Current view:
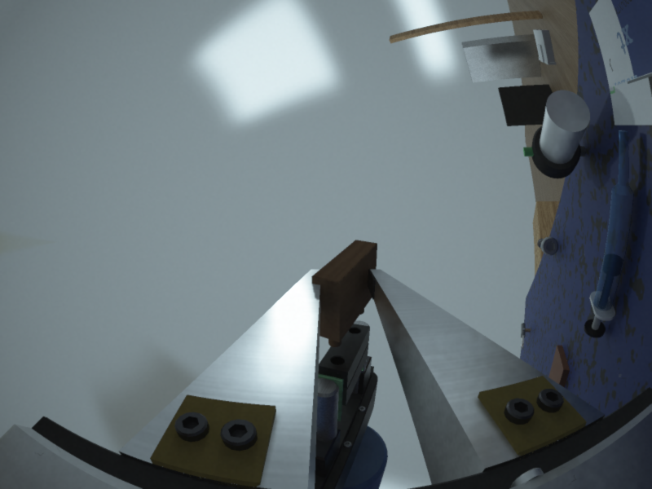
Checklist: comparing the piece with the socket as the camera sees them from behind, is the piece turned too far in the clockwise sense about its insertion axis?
Yes
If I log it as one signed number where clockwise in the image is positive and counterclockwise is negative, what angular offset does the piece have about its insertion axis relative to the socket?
8°
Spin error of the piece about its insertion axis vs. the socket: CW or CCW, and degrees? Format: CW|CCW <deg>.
CW 8
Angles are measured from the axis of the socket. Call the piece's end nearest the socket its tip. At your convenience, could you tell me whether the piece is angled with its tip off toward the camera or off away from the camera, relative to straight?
Away
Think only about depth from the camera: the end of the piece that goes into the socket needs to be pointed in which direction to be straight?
Toward the camera
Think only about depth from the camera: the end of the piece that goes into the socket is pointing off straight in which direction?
Away from the camera
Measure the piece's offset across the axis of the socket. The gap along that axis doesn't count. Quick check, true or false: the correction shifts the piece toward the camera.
True
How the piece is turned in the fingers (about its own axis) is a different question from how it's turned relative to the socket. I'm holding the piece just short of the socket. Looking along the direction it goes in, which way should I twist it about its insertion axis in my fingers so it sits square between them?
Counterclockwise
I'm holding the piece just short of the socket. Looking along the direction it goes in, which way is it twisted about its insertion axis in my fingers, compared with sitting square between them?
Clockwise
